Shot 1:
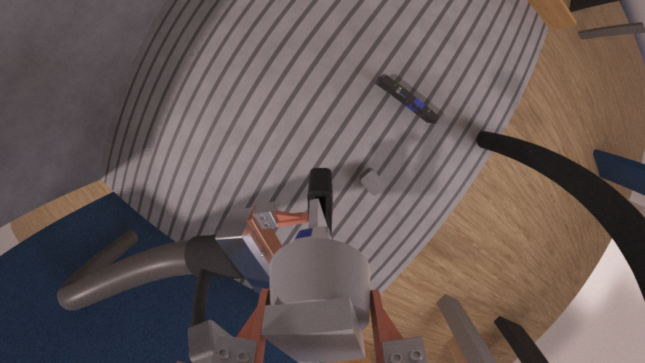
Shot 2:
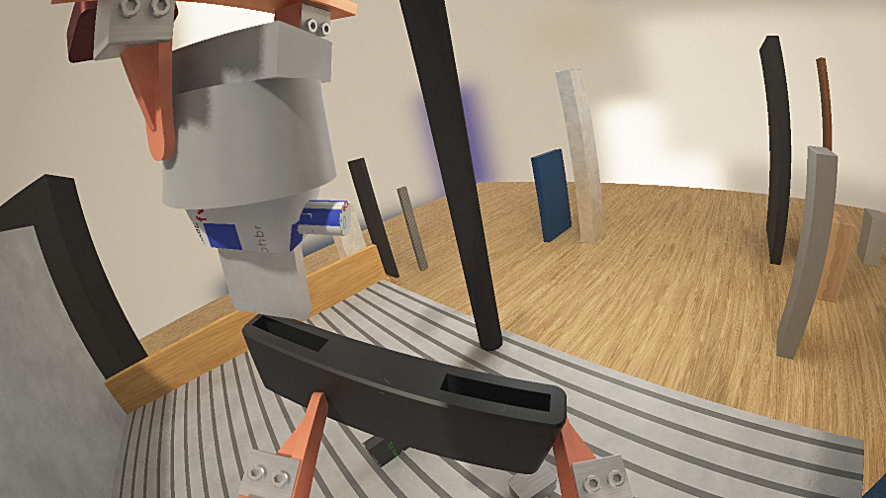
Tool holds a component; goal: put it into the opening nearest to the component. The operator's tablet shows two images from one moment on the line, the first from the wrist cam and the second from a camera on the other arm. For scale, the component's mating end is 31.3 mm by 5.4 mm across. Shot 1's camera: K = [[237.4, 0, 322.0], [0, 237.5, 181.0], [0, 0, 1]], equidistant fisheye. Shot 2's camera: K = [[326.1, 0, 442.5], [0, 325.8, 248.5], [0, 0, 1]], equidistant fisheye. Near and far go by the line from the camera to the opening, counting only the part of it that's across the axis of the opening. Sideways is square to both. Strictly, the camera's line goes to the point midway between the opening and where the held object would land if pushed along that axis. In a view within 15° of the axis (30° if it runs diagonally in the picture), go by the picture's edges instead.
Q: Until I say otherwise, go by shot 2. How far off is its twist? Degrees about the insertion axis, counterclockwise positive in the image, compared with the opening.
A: +14

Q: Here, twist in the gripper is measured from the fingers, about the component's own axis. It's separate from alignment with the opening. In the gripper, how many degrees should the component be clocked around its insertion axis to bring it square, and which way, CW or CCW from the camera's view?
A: 14° CW

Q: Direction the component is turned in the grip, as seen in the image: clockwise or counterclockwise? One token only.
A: counterclockwise

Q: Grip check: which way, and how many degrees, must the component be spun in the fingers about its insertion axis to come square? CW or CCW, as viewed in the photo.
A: CW 14°

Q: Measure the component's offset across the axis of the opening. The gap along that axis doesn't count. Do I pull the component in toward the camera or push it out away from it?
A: Pull it in toward the camera, 4.2 mm.

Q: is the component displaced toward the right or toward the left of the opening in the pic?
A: toward the left

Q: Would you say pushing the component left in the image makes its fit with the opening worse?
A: Yes

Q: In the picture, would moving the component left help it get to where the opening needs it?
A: No
